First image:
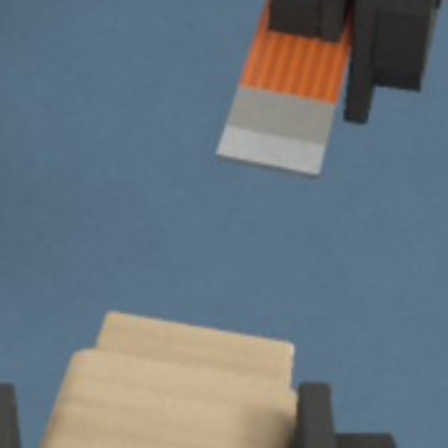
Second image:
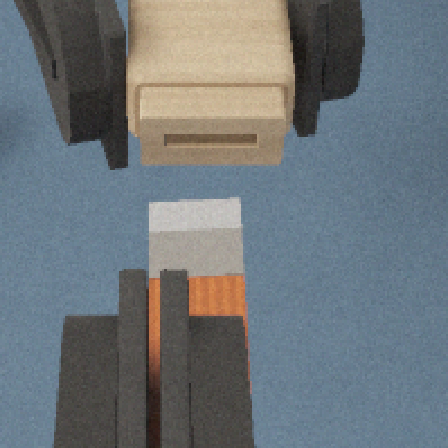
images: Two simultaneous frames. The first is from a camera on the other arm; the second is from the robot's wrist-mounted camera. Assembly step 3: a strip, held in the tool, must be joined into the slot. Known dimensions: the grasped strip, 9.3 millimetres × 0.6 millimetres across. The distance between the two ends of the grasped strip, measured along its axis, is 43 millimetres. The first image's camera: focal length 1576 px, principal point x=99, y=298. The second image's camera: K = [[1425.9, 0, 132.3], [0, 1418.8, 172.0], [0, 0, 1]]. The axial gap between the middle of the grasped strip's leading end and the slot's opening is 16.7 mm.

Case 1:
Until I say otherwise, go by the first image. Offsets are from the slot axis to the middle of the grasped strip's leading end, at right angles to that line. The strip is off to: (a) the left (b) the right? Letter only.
b
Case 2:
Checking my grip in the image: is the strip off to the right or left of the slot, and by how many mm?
Right, 1.2 mm
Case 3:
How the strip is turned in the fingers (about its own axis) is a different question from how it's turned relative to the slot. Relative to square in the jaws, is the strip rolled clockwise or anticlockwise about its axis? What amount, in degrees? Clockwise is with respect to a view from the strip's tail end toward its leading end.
4° anticlockwise
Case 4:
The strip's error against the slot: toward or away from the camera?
Toward
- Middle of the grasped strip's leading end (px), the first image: x=266, y=166
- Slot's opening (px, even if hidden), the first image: x=198, y=356
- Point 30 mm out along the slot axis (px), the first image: x=263, y=133
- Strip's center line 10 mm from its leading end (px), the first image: x=286, y=96
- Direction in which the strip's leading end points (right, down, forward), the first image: [-0.26, 0.71, -0.65]
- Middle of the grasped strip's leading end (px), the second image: x=194, y=202
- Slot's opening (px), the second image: x=211, y=141
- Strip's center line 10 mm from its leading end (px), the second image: x=196, y=278
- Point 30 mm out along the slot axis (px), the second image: x=220, y=354
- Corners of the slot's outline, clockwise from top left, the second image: x=166, y=136, x=257, y=136, x=256, y=146, x=166, y=146
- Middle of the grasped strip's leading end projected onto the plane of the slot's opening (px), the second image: x=191, y=91
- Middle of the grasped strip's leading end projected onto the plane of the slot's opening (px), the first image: x=229, y=299
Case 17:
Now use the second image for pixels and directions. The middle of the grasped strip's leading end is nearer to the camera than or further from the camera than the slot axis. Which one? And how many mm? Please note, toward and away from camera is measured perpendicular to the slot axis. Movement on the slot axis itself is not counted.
8.0 mm nearer
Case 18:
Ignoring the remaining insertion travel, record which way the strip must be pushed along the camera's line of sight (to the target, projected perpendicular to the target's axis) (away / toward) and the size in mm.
Away, 8.0 mm
